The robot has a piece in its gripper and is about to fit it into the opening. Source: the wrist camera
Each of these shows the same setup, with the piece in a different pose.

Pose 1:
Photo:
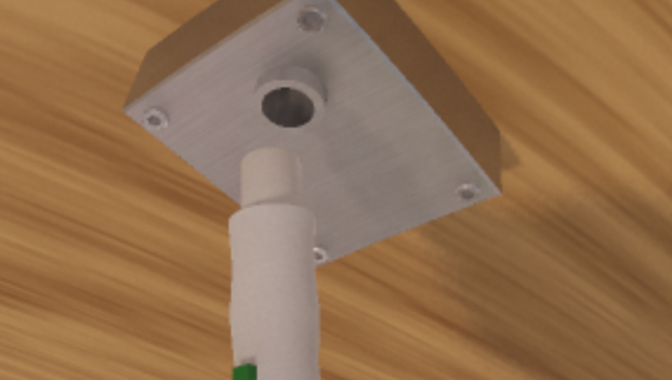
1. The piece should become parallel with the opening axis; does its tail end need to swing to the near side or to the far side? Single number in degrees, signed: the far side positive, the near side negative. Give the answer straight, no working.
-17
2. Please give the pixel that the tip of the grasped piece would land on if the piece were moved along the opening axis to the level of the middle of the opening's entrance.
(287, 88)

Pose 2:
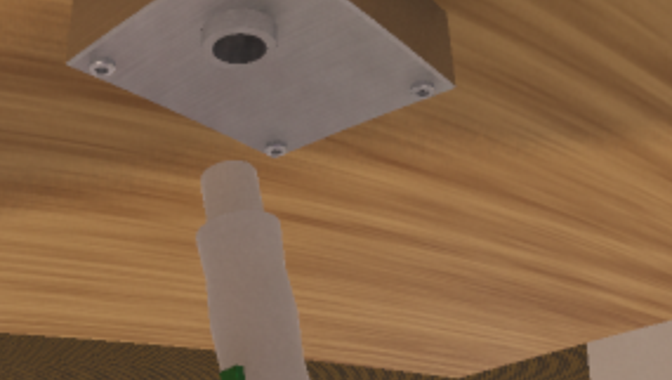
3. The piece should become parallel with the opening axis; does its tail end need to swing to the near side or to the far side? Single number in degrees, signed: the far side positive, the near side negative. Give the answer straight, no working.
6
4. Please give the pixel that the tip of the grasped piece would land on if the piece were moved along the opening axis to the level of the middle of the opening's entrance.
(228, 50)

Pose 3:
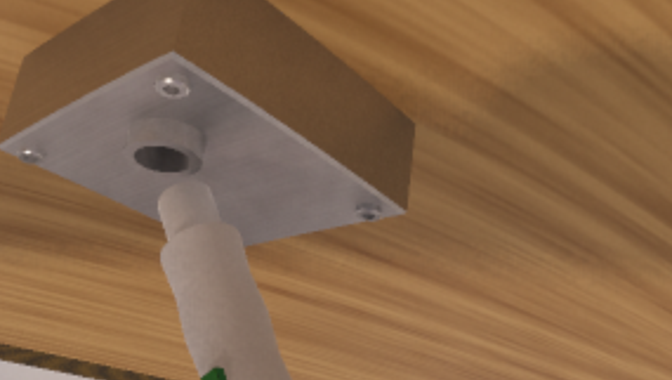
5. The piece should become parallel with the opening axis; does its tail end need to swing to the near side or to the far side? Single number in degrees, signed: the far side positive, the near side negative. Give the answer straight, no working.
17
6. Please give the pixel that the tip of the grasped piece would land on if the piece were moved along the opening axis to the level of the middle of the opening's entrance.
(187, 176)

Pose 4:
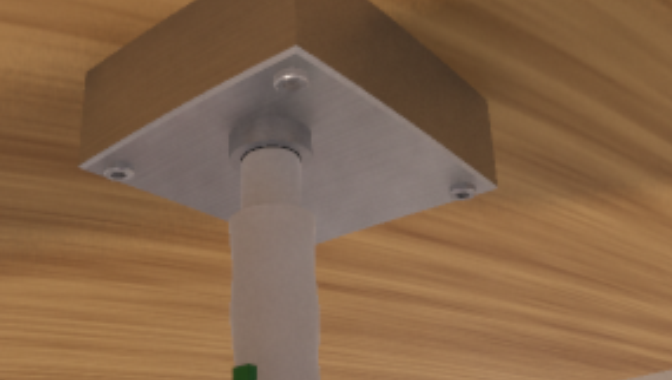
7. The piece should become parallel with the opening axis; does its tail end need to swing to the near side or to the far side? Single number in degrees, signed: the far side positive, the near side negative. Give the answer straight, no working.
0
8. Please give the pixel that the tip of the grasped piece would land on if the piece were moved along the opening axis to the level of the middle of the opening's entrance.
(270, 159)
